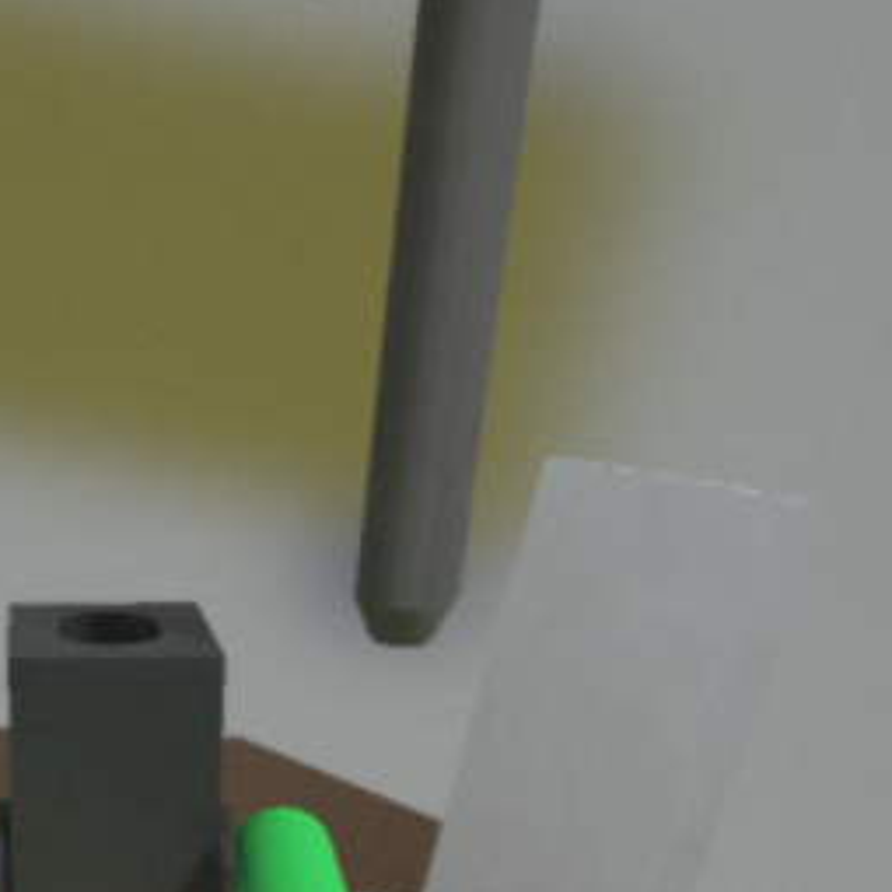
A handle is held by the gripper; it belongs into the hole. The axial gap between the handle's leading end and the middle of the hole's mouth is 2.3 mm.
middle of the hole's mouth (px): (109, 627)
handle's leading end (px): (402, 637)
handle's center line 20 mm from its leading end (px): (429, 416)
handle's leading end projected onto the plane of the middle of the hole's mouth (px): (400, 660)

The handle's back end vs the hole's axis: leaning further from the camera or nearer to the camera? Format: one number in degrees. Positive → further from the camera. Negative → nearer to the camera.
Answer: -1

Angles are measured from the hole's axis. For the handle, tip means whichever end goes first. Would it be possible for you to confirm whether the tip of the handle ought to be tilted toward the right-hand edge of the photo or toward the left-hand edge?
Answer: It ought to be tilted toward the right-hand edge.

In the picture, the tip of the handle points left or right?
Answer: left

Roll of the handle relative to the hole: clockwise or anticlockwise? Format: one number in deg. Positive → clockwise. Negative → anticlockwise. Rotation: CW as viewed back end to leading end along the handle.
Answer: 27

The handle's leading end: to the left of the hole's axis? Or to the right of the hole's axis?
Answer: right

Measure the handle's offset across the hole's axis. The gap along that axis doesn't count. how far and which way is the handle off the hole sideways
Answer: 29.1 mm right

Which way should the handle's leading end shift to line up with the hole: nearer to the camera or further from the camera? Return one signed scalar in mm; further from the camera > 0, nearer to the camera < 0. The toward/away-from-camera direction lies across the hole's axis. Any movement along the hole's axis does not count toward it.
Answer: 11.4
